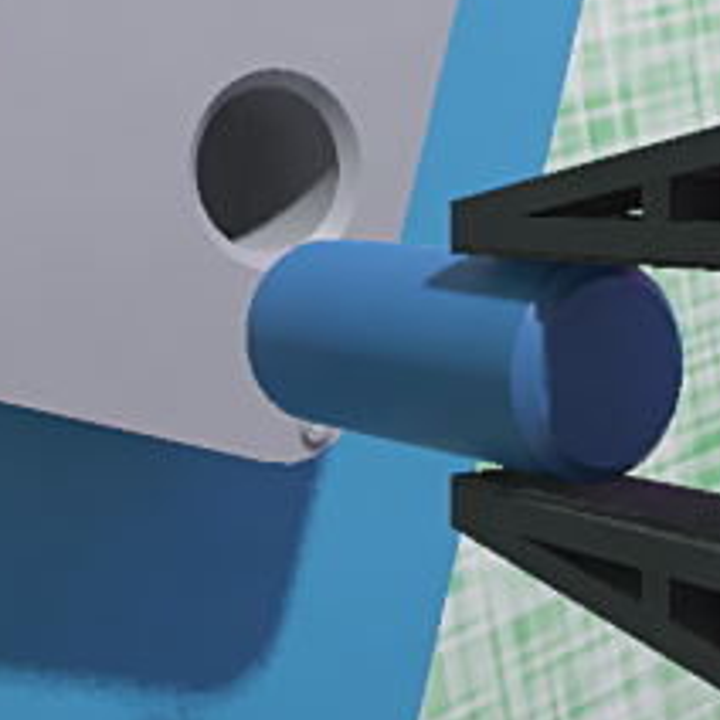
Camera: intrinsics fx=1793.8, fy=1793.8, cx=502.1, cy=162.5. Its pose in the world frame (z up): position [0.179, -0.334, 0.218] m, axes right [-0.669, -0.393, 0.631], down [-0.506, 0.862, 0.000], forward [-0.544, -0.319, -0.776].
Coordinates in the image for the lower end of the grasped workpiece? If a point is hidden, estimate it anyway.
[318, 329]
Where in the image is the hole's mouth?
[278, 169]
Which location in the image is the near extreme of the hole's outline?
[204, 162]
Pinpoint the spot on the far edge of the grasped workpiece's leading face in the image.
[382, 331]
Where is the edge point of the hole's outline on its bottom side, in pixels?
[272, 254]
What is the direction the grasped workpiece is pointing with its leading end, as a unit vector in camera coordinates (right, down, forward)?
[-0.60, 0.00, 0.80]
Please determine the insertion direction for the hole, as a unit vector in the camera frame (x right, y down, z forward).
[-0.63, 0.00, 0.78]
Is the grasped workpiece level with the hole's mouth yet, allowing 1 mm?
No
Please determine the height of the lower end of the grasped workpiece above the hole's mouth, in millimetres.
19.0
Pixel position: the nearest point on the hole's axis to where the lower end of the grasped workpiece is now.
[376, 170]
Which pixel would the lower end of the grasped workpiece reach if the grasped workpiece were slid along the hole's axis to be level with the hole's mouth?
[223, 316]
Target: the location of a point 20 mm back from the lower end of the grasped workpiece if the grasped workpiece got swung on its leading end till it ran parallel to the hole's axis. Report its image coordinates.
[438, 345]
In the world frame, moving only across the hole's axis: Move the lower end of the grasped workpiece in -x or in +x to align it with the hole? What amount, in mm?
2.0 mm +x
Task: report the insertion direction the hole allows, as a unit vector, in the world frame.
[0.00, 0.00, -1.00]
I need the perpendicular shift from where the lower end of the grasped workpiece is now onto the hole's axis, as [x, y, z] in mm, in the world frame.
[2.0, -17.4, 0.0]
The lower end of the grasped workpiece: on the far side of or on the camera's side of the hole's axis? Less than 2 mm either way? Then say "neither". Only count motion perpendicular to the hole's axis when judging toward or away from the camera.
Camera's side
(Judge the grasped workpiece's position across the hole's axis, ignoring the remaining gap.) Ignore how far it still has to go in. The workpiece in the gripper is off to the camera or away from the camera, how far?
To the camera, 5.7 mm.
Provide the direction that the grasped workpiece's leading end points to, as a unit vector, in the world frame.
[-0.03, -0.02, -1.00]
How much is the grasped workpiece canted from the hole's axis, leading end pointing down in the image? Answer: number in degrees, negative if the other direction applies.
0
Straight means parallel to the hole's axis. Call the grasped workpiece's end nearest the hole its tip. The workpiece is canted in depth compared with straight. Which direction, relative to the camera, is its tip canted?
Away from the camera
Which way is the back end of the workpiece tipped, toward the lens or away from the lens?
Toward the lens
